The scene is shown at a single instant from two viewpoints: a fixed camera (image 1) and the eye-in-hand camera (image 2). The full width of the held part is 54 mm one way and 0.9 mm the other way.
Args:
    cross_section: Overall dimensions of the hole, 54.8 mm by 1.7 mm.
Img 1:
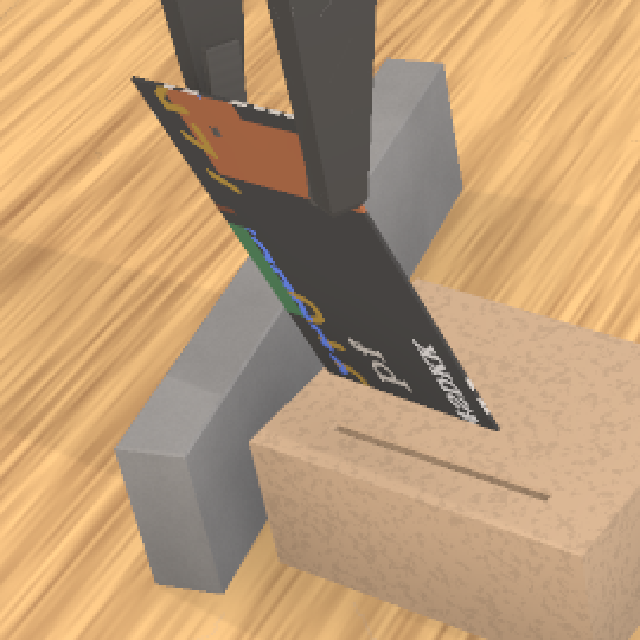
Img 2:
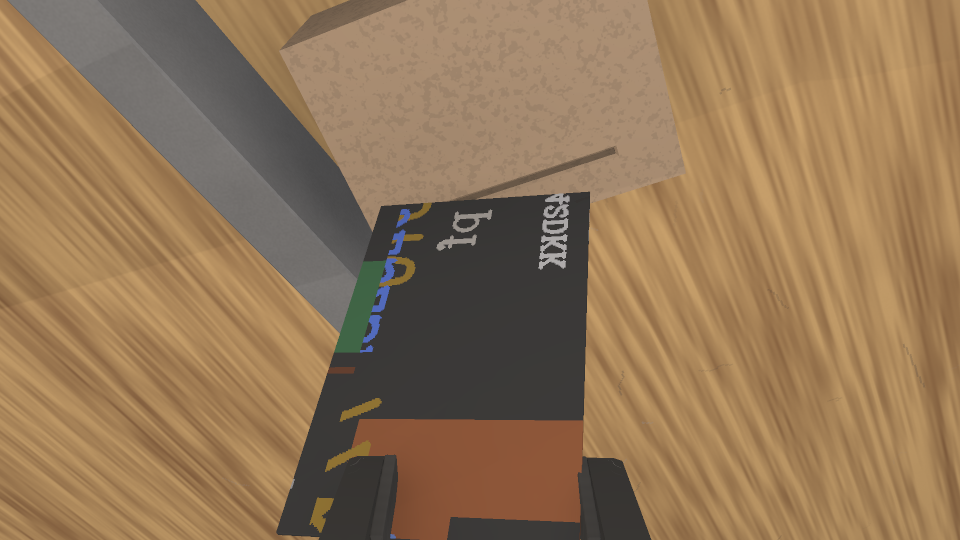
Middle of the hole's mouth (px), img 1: (438,459)
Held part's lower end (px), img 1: (411,400)
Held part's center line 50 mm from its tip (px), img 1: (304,233)
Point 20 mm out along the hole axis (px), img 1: (425,388)
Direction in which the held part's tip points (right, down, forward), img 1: [0.33, 0.68, 0.65]
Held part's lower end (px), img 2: (482,199)
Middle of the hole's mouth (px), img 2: (514,184)
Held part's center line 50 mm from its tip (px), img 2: (452,365)
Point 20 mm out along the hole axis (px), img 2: (517,220)
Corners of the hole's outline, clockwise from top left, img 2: (420,212), (612,149), (613,155), (423,217)
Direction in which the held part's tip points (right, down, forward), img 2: [0.12, -0.74, 0.66]
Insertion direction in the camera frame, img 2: [0.00, -0.54, 0.84]
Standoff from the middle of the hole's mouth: 11.0 mm
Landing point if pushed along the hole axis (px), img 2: (482,180)
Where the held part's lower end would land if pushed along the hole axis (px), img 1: (418,439)

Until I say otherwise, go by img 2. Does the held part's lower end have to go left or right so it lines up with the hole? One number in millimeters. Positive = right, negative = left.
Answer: 8.6

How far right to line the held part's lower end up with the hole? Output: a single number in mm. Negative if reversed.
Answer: 8.6

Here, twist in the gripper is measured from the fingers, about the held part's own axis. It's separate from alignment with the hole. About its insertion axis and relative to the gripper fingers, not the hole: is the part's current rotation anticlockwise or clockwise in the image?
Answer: anticlockwise

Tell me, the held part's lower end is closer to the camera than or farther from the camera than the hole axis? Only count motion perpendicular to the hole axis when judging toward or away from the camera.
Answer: Closer

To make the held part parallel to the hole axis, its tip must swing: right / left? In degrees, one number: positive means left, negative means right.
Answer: 7.7

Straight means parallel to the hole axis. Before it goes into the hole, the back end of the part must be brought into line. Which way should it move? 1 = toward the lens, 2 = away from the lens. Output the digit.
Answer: 1

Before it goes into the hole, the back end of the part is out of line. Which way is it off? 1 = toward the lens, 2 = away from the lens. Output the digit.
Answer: 2

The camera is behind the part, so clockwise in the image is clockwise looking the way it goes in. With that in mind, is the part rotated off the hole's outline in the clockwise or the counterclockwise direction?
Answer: It's rotated off in the clockwise direction.

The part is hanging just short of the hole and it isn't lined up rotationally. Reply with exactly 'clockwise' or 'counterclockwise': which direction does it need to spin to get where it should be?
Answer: counterclockwise

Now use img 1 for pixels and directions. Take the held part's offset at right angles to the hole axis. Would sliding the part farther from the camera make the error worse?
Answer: Yes
